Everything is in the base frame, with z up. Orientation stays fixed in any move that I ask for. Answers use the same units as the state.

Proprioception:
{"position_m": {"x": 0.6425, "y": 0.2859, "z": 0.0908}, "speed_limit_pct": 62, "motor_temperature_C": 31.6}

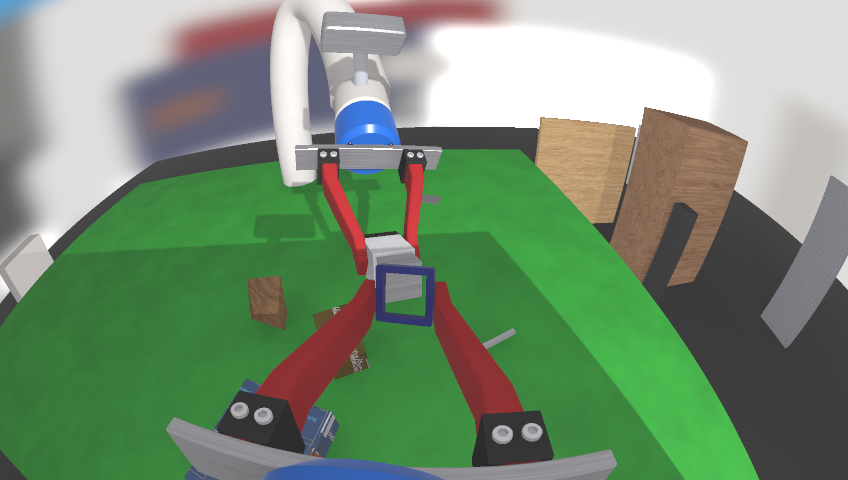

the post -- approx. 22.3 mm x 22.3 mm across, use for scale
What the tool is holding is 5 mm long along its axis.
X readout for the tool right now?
0.6425
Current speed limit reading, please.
62%
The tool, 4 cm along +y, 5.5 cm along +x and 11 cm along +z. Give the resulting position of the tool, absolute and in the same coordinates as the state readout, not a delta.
{"x": 0.6975, "y": 0.3259, "z": 0.2008}
